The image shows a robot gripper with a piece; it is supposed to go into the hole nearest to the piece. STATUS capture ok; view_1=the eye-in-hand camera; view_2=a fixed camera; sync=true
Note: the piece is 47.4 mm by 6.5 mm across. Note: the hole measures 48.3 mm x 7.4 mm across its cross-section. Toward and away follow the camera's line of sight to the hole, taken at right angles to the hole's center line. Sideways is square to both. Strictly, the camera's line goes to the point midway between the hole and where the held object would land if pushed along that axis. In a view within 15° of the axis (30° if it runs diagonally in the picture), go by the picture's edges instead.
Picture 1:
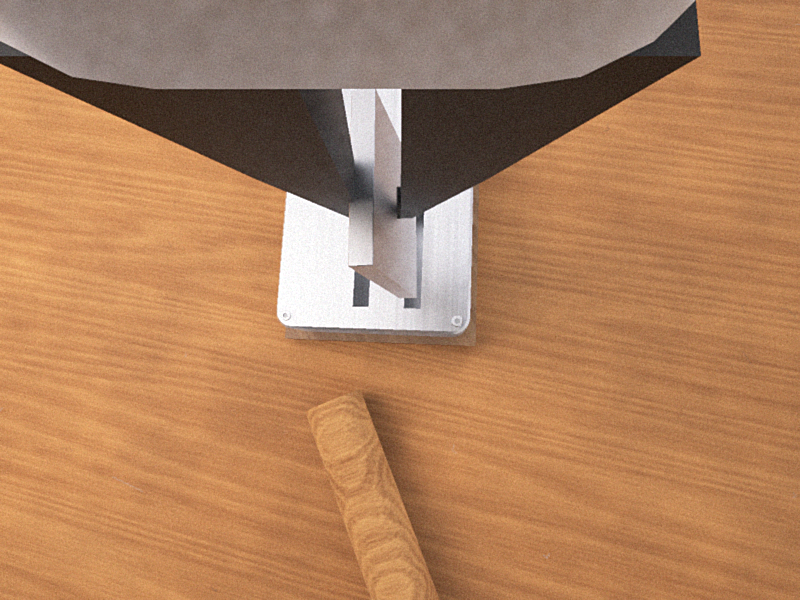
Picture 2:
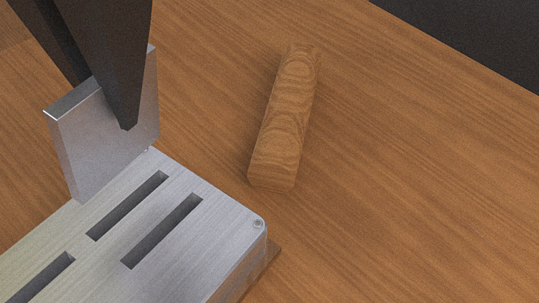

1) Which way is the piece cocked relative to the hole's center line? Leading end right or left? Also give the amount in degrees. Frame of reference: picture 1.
7° right
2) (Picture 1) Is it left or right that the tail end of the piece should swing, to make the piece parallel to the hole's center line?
Right
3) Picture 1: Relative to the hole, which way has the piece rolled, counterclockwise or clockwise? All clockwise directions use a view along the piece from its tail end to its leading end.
Counterclockwise
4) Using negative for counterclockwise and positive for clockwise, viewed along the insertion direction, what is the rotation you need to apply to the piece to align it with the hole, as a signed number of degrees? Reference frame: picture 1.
+3°
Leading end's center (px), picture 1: [407, 235]
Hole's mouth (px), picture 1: [414, 254]
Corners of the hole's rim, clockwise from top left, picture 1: [408, 201], [424, 201], [420, 308], [403, 308]
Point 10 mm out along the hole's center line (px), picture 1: [412, 248]
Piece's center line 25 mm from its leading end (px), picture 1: [391, 213]
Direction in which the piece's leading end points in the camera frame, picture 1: [0.23, 0.14, 0.96]
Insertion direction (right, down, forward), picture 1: [0.11, 0.13, 0.98]
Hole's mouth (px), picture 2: [129, 203]
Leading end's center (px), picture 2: [118, 165]
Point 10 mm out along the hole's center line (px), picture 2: [125, 191]
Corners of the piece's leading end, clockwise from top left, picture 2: [71, 197], [149, 129], [160, 136], [82, 205]
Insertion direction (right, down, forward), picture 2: [-0.05, 0.65, 0.76]
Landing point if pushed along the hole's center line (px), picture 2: [129, 203]
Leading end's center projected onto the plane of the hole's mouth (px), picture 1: [414, 254]
